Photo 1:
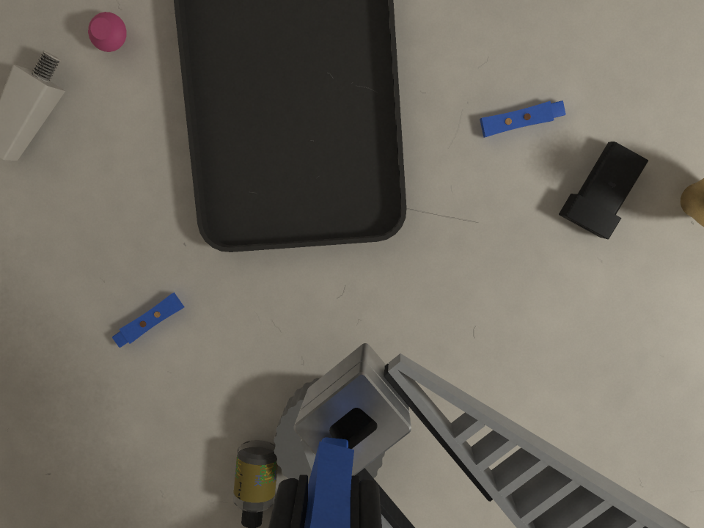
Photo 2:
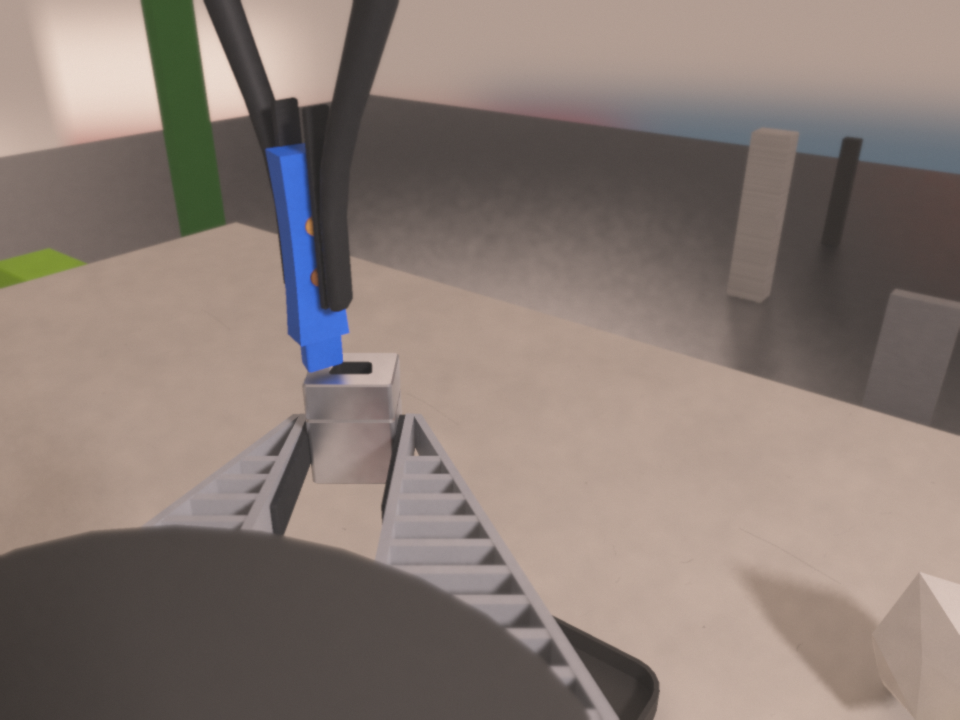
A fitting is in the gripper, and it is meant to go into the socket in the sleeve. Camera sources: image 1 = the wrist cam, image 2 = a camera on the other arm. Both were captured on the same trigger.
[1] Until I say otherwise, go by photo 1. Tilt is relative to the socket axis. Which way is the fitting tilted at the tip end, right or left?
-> Left

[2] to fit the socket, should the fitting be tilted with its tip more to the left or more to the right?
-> right

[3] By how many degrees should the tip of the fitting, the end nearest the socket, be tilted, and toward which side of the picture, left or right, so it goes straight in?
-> 3° to the right

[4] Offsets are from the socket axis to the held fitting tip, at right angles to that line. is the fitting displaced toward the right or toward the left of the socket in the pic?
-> toward the left

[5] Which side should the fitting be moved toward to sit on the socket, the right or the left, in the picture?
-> right

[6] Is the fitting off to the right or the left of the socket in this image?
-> The left

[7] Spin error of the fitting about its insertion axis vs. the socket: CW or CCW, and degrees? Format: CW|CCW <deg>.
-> CCW 35

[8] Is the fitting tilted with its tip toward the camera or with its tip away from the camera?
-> It's tilted 2° with its tip toward the camera.

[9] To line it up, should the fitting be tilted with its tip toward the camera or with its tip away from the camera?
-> Tilt it 2° with its tip away from the camera.

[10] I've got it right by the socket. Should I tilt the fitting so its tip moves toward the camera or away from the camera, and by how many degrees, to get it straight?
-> Tip away from the camera, 2°

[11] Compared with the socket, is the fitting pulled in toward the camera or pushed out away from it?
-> Pushed out

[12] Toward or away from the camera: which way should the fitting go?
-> Toward the camera
